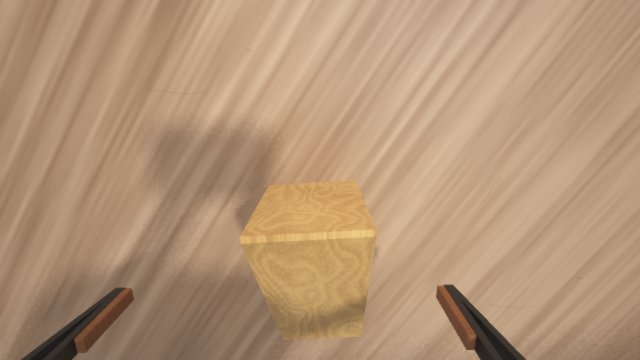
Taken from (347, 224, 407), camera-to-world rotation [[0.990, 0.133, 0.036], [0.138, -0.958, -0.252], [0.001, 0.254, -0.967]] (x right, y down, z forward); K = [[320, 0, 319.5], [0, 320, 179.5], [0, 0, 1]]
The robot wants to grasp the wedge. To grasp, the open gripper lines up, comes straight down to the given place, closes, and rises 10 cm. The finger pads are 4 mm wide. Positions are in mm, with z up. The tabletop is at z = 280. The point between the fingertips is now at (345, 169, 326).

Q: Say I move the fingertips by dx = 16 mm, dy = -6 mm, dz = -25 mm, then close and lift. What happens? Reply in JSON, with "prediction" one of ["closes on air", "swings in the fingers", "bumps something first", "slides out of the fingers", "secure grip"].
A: {"prediction": "secure grip"}

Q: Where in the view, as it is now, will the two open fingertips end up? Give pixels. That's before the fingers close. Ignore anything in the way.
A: (217, 273) and (451, 271)

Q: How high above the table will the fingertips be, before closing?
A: 21 mm

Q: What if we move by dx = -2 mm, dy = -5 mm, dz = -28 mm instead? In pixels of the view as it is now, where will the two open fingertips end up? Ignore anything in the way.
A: (170, 259) and (400, 258)
